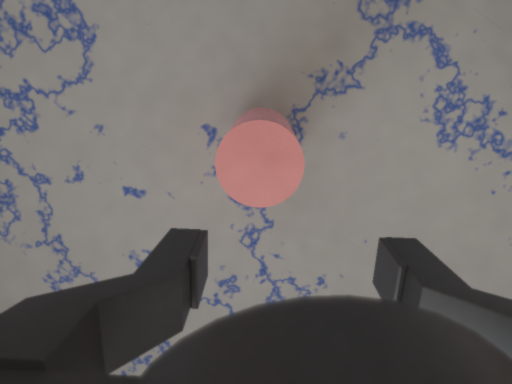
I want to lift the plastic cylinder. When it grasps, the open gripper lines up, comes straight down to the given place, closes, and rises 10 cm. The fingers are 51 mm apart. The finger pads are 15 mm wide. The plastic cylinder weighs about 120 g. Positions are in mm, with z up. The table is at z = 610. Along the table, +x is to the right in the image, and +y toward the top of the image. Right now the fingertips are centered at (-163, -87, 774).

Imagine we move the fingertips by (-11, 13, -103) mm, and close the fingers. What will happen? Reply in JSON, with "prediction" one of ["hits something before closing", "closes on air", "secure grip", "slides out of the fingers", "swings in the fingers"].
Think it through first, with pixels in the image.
Open fingertips: (215, 149) and (304, 152)
Their height above the table: 61 mm
Way in: clear.
The fingers overlap it by 23 mm from their tips.
Width at the pads: 45 mm
Once gripped, the pads press on it head-on.
Weight: about 120 g
Center of mass: (260, 150), 3 mm horizontally from the middle of where it's gripped
The pads can hold that.
Answer: {"prediction": "secure grip"}

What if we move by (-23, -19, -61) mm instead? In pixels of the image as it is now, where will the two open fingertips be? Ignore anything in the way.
(180, 230) and (285, 234)

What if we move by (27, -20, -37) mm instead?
(288, 256) and (410, 262)
